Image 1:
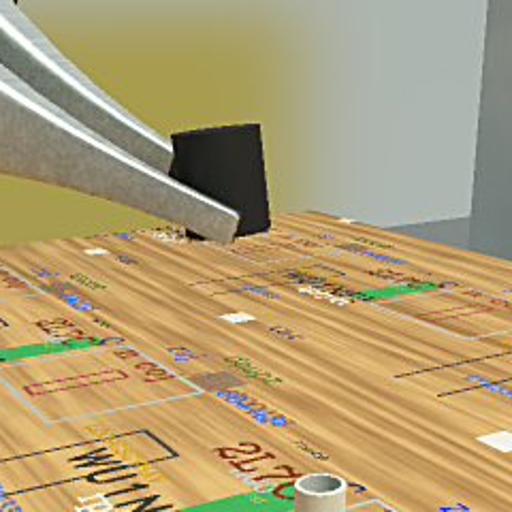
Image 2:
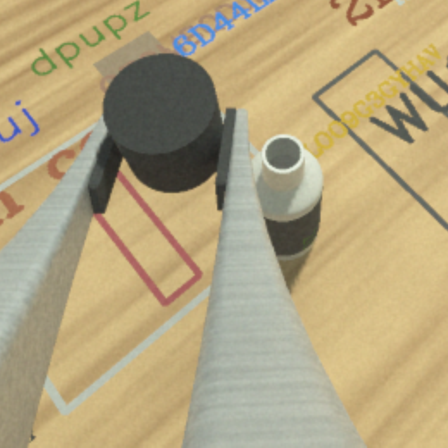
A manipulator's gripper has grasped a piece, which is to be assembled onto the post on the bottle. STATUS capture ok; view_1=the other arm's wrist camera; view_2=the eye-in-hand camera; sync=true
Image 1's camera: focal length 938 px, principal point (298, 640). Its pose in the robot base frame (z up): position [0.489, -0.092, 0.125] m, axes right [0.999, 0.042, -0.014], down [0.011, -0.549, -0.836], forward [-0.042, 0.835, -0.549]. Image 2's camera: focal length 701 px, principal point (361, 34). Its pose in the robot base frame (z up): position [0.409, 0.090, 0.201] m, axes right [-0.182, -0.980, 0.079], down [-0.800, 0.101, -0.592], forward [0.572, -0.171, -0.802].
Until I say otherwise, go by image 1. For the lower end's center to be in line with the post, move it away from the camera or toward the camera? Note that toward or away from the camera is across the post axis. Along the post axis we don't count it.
toward
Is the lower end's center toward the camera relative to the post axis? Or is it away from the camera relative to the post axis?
away
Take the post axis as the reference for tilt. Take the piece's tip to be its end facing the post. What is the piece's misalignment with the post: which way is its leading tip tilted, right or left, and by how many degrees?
Right, 5 degrees
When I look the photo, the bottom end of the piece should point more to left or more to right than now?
left
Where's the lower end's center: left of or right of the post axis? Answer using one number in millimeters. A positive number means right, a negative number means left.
-16.7
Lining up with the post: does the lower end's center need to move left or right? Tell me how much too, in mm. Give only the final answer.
right, 16.7 mm
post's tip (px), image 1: (320, 483)
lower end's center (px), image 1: (228, 232)
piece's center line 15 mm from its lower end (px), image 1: (217, 145)
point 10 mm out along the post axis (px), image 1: (320, 436)
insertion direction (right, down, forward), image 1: [0.01, 0.84, 0.55]
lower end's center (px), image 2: (177, 146)
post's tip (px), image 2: (283, 153)
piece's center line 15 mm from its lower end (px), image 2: (162, 109)
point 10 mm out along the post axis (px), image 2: (282, 133)
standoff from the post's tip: 43.7 mm
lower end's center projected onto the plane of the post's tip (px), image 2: (203, 238)
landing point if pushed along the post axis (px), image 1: (239, 446)
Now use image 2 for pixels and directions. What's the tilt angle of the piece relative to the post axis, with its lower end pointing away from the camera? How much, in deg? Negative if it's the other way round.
5
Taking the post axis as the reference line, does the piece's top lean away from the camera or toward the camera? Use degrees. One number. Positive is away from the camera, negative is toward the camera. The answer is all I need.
-5
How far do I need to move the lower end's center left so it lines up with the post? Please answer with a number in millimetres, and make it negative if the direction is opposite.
-20.3
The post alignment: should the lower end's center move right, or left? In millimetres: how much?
right, 20.3 mm
